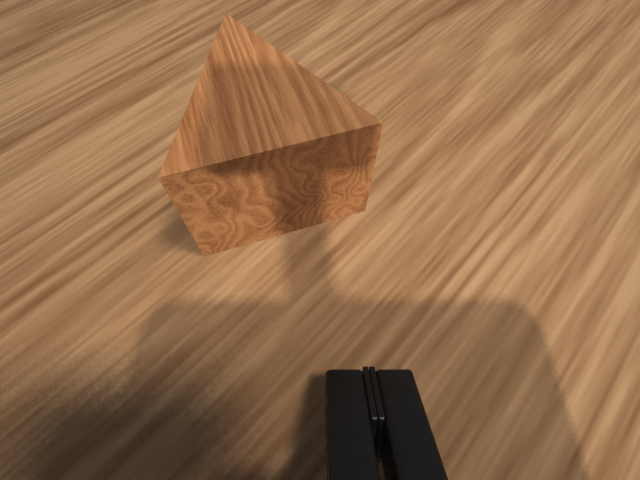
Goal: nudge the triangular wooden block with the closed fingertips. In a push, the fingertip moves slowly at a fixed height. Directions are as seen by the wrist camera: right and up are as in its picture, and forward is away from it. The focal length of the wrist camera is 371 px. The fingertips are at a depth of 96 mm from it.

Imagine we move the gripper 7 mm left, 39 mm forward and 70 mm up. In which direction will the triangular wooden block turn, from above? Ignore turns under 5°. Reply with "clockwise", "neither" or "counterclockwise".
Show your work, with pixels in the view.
The push goes from (367, 387) to (334, 151).
In the view, it goes mostly up.
The center of mass is at (265, 148). Projected to the push's height, it's at (270, 175).
The push's line passes right of the center of mass.
Pushing up, right of the center of mass, turns it counterclockwise.
Answer: counterclockwise

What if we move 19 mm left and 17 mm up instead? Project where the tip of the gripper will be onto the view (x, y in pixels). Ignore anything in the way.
(295, 323)

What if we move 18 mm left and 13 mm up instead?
(299, 336)
